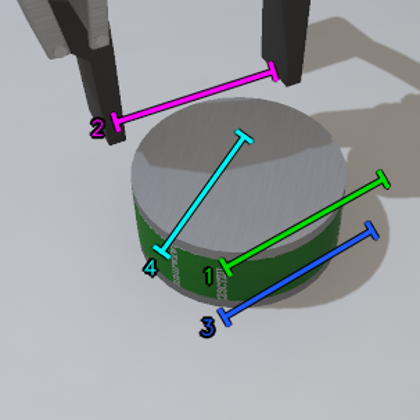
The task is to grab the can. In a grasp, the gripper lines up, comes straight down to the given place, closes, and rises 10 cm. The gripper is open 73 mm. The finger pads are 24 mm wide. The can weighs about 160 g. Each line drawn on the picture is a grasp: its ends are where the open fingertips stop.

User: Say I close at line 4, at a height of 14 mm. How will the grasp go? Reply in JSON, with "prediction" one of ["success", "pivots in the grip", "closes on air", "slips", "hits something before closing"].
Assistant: {"prediction": "hits something before closing"}
